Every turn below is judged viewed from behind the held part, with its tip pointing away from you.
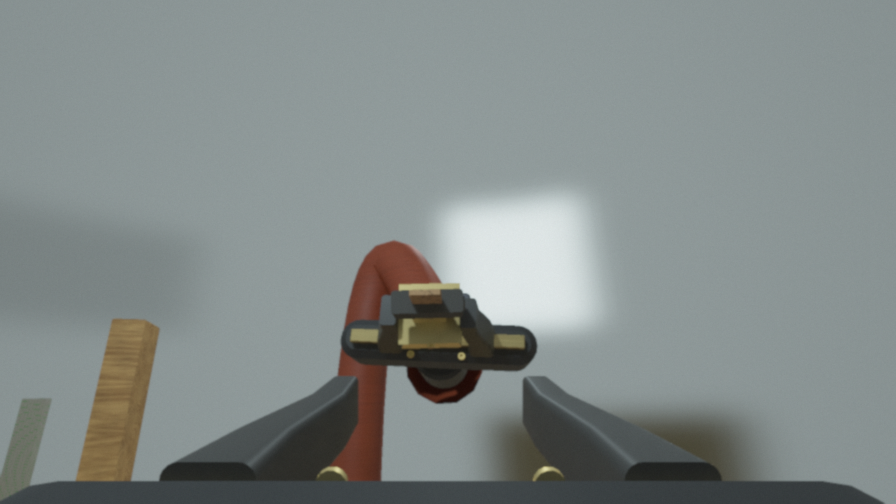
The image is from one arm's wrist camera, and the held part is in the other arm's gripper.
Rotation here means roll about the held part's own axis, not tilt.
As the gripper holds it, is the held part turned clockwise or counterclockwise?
clockwise
